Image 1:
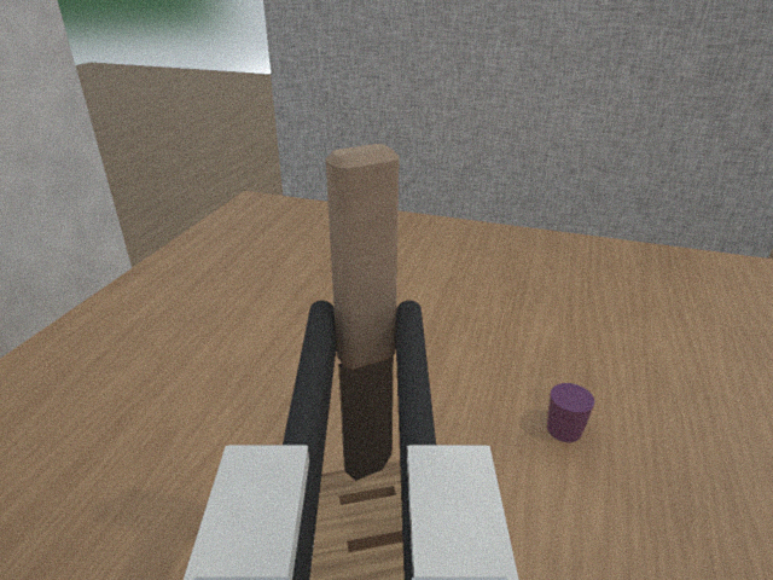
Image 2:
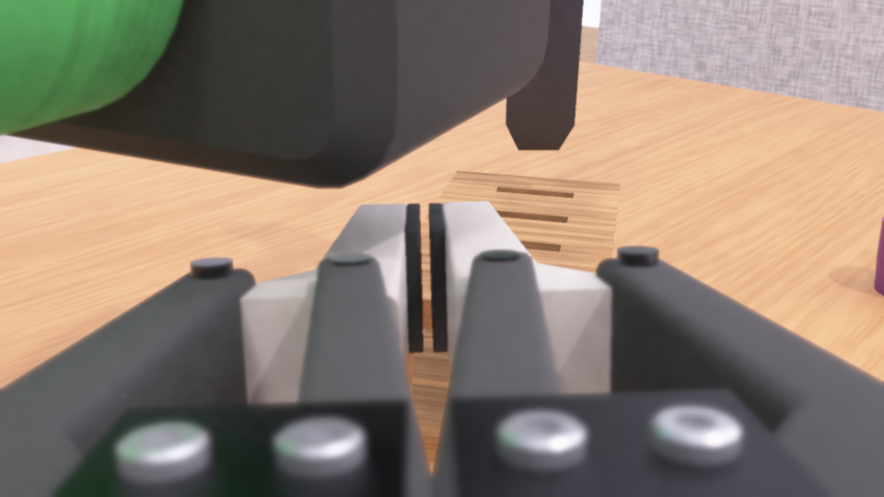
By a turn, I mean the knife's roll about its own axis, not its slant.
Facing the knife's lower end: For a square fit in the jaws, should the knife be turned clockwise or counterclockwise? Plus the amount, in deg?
Counterclockwise, 27 deg
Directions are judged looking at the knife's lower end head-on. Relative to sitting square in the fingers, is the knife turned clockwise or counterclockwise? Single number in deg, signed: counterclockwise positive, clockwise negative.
-27
